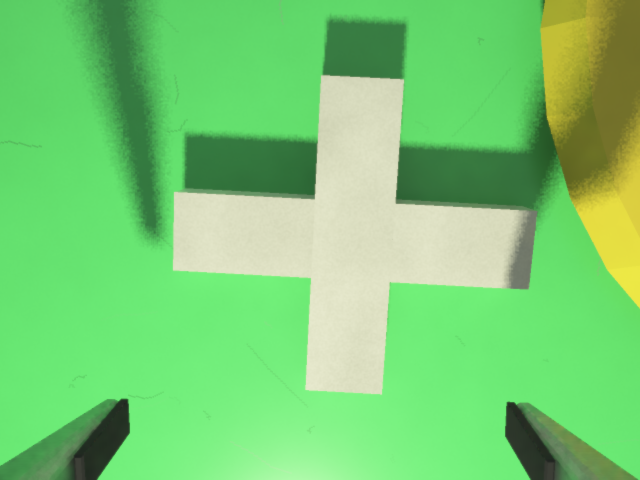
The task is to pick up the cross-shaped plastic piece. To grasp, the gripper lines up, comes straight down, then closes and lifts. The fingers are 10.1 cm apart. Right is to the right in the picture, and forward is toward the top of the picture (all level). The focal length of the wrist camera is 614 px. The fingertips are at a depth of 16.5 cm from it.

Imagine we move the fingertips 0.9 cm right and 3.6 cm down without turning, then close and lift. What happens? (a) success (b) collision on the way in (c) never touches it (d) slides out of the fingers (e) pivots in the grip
a

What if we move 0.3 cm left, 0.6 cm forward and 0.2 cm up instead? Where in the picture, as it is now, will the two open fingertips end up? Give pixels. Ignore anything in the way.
(113, 396) and (495, 399)

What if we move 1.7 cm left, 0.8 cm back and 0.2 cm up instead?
(65, 445) and (441, 449)

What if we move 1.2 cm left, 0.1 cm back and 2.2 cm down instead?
(114, 386) and (444, 388)
